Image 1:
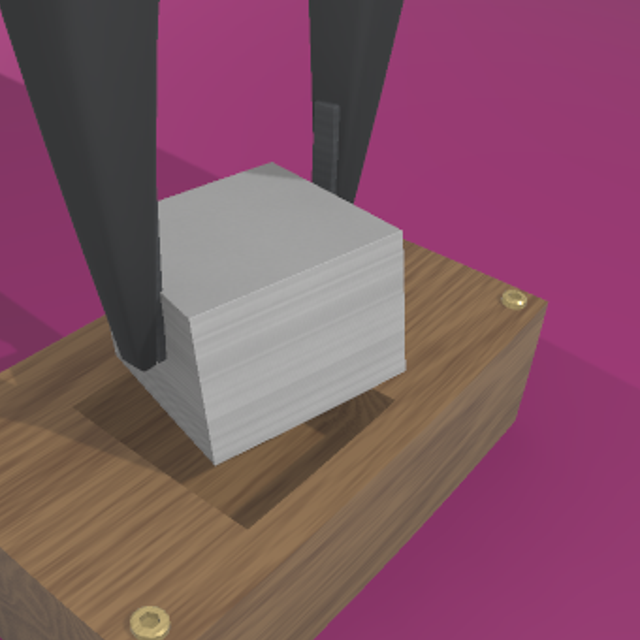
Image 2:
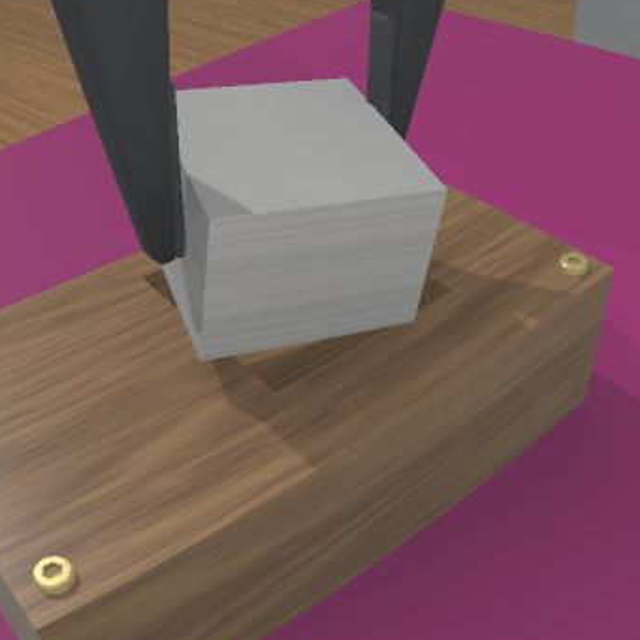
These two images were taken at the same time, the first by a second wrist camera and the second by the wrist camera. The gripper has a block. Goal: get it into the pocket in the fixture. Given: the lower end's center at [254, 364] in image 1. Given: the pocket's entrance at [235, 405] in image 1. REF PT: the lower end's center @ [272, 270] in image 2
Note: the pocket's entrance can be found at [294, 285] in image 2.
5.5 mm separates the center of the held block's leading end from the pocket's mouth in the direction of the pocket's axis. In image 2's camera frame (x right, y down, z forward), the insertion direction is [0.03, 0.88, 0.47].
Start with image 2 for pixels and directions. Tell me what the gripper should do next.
Tilt the block's back end 8° left and 4° away from the camera, pivoting on its lower end. Twist it 18° counterclockwise, as seen from its back end. Move the block 3.7 mm right and 3.4 mm away from the camera. Then slide it straight in.
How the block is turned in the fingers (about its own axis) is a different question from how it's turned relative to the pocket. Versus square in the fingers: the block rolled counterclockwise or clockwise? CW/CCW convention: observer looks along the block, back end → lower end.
Clockwise
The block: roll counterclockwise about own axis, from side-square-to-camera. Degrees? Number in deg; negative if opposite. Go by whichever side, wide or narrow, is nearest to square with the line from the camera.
25
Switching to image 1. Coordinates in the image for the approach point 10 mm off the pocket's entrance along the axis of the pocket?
[237, 357]
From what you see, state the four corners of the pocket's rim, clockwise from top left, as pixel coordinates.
[71, 406], [226, 311], [395, 400], [247, 529]
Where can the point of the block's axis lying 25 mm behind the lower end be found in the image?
[237, 228]
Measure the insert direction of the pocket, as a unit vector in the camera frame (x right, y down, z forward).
[-0.03, 0.85, 0.53]
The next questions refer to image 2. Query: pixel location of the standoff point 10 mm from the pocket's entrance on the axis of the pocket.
[293, 235]
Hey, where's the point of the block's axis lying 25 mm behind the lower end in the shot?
[289, 138]
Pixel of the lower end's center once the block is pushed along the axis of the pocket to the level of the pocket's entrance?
[273, 297]
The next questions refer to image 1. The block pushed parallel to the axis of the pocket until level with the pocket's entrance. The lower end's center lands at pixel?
[253, 389]
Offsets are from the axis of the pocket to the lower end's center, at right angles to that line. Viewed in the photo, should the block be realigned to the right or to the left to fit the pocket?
Left
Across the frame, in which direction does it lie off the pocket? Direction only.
right
